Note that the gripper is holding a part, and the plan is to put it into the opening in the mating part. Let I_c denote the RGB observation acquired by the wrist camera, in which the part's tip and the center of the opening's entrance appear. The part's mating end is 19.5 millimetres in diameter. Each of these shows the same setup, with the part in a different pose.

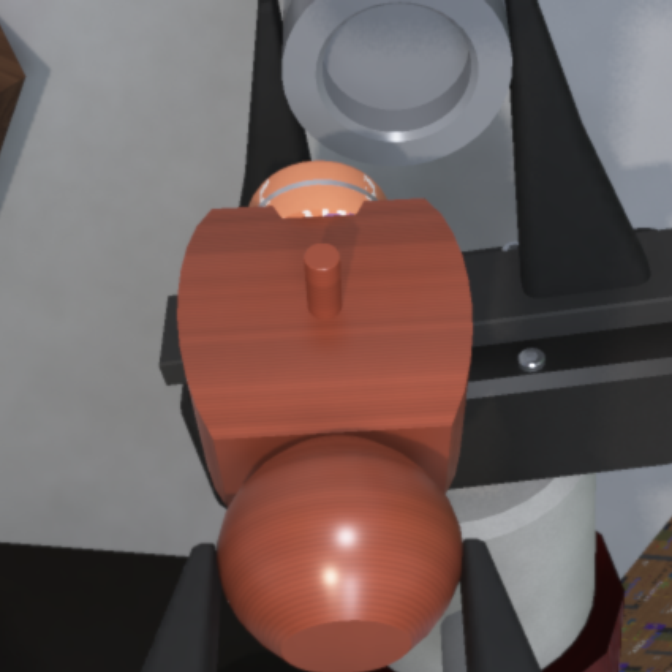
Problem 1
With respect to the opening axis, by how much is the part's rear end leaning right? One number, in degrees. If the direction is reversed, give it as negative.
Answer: 3
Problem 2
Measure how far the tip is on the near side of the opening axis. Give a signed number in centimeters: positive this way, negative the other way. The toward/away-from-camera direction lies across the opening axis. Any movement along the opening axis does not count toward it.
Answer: 0.03
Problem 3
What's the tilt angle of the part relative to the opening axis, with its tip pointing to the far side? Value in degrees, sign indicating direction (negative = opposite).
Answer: 0
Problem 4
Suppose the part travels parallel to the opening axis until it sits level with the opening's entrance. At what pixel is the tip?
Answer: [318, 75]

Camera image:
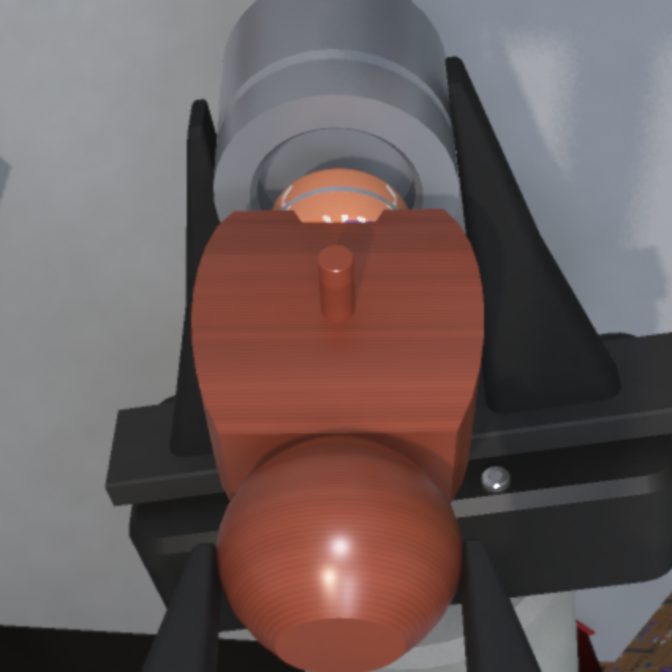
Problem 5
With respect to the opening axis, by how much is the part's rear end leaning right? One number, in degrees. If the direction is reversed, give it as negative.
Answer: -1
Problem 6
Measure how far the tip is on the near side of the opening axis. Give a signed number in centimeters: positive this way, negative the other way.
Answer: 0.00
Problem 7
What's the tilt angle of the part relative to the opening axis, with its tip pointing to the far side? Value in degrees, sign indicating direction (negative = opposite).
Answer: 0
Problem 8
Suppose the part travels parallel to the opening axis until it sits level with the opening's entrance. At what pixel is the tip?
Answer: [340, 200]

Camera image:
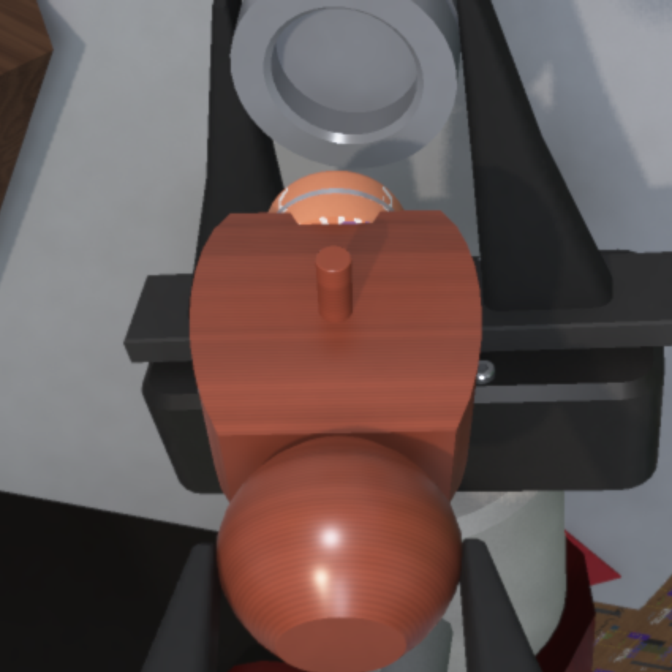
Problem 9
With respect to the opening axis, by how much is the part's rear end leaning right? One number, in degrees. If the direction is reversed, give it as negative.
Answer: 7
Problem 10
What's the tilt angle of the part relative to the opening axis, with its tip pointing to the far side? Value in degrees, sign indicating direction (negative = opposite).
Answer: 4
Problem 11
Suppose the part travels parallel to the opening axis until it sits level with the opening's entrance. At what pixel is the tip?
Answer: [361, 81]
